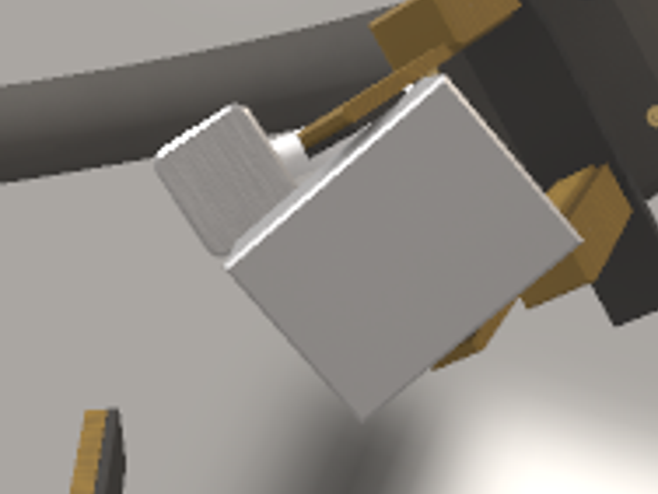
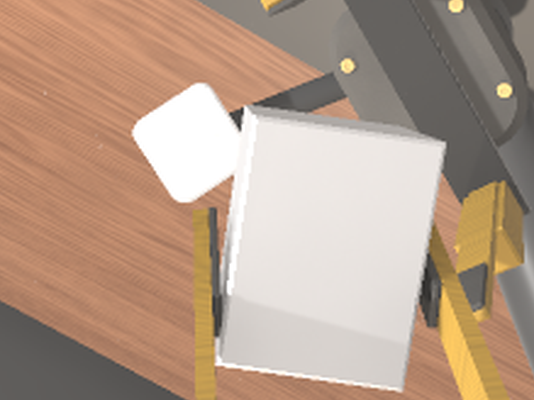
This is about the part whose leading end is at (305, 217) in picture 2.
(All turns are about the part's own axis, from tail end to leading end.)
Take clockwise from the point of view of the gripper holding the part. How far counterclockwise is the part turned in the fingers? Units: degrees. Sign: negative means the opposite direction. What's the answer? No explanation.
-10.8
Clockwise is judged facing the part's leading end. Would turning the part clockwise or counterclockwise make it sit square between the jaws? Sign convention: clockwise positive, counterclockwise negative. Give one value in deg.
10.8
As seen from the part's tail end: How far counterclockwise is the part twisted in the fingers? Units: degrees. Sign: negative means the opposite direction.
-10.8
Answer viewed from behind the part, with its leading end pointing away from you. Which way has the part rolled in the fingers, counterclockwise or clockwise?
clockwise
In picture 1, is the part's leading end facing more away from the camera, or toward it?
toward
